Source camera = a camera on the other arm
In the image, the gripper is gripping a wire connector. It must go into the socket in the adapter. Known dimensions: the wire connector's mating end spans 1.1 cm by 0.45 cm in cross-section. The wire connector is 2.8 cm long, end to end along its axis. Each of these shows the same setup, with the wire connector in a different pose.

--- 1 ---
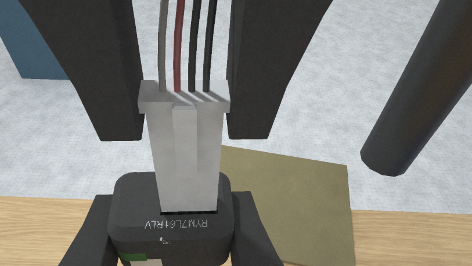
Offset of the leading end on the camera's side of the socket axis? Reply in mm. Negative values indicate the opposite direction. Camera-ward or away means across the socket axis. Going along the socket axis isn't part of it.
0.0
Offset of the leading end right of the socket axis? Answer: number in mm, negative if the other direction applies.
0.0
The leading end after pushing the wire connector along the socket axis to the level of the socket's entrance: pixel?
[189, 203]

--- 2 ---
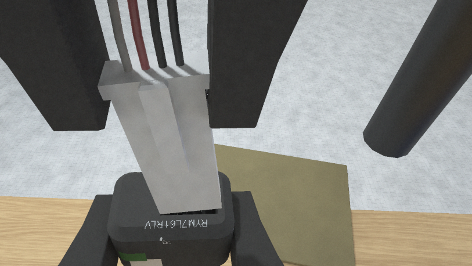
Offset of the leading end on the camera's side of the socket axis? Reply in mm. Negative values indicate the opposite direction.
+4.3
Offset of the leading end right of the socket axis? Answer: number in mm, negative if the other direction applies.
+0.4
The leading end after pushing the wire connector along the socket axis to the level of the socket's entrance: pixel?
[191, 221]

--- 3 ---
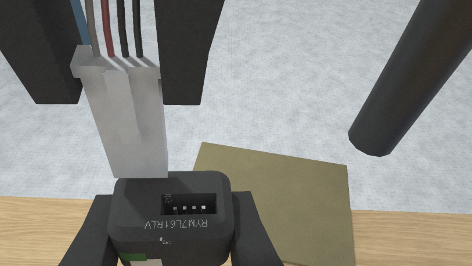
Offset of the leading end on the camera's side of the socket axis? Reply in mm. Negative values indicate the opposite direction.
-8.4
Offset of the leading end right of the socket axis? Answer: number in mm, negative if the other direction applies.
-8.7
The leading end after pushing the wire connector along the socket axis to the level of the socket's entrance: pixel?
[143, 178]

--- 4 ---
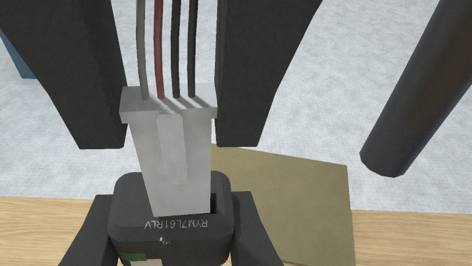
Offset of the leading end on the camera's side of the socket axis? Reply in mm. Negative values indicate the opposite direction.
+1.3
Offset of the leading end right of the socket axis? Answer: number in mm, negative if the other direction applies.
-1.5
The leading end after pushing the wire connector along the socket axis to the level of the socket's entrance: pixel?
[182, 209]

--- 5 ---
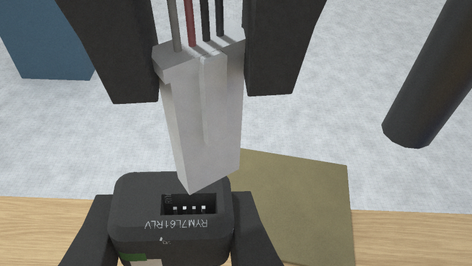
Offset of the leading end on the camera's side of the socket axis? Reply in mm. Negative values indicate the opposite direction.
-1.6
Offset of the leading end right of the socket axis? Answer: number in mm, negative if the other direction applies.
+4.0
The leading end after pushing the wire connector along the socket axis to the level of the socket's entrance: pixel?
[208, 197]

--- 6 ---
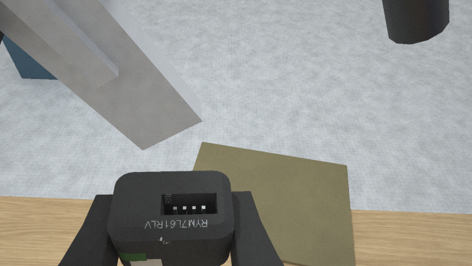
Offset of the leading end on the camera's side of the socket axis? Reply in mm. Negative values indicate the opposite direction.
+0.1
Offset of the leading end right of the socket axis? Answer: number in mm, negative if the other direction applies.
-2.1
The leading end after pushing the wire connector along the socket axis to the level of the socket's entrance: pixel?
[179, 204]

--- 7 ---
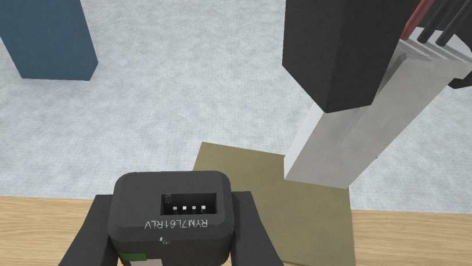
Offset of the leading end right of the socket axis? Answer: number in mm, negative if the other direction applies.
+22.3
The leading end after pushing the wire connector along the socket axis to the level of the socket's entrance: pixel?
[298, 210]

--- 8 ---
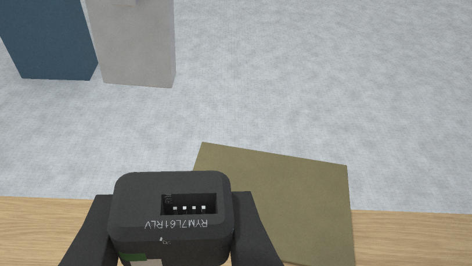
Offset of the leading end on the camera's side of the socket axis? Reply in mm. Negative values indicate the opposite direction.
-9.1
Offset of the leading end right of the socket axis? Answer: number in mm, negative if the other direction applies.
-6.3
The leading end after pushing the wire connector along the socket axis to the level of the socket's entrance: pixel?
[156, 173]
